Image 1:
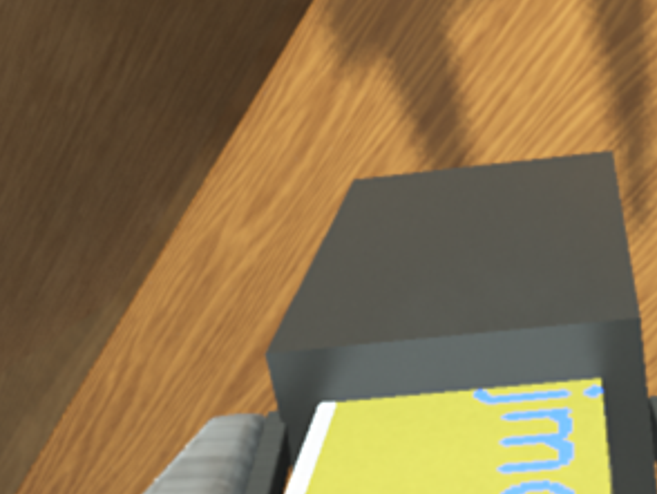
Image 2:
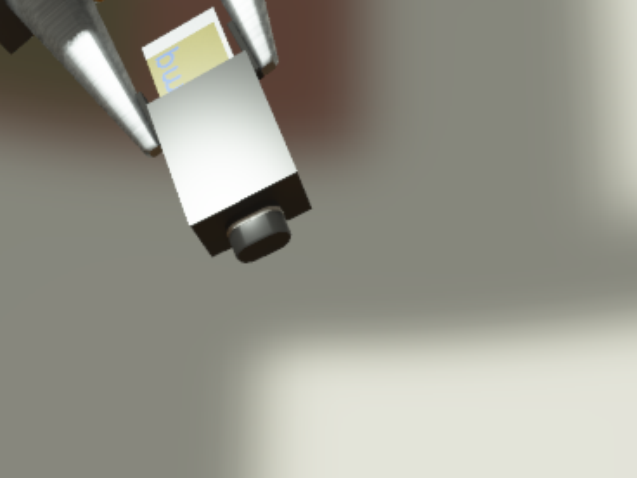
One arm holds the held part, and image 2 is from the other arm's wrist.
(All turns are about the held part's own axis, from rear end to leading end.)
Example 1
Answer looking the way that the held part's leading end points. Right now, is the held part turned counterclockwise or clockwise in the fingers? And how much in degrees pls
Counterclockwise, 6°
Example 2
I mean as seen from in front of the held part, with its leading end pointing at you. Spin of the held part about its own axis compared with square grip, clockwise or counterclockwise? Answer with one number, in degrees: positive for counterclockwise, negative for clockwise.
-6
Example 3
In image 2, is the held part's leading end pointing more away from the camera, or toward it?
Toward
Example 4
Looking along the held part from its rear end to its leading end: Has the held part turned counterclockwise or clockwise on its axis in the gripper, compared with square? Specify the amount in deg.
Counterclockwise, 6°
